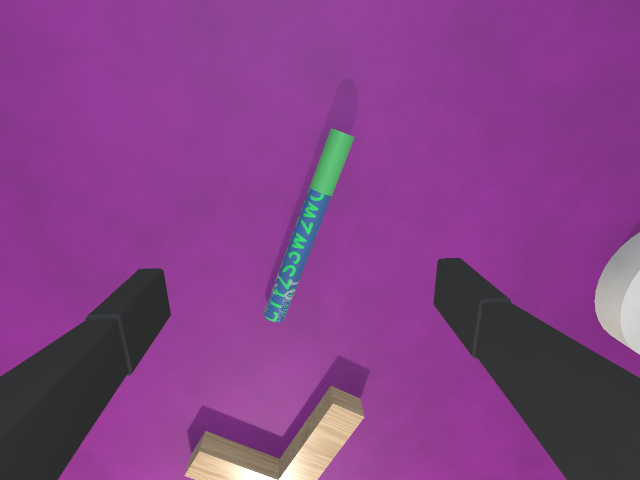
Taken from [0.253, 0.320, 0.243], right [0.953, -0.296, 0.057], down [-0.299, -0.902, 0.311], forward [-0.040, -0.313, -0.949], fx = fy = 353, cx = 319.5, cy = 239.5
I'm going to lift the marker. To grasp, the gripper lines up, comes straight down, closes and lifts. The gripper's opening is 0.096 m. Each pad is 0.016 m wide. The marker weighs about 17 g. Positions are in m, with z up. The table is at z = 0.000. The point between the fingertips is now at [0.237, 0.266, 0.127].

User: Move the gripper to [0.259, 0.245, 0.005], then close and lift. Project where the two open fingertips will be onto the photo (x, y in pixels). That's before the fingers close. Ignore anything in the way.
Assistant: [271, 230] and [406, 226]

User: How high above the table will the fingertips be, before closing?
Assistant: 0.005 m

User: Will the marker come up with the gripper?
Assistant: Yes
